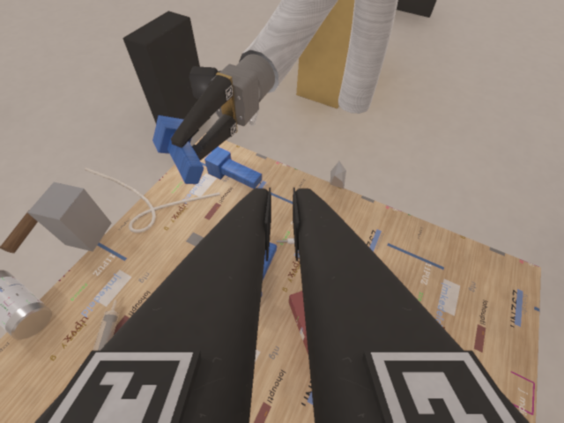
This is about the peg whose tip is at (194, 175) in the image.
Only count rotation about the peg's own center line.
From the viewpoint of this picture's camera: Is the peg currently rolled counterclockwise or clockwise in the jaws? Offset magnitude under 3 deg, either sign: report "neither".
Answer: Clockwise
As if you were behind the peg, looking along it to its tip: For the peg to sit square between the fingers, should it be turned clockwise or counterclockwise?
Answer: Clockwise
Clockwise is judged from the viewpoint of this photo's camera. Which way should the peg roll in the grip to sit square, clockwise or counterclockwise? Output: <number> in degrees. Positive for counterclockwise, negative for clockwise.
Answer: +29
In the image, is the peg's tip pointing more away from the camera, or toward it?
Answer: Toward
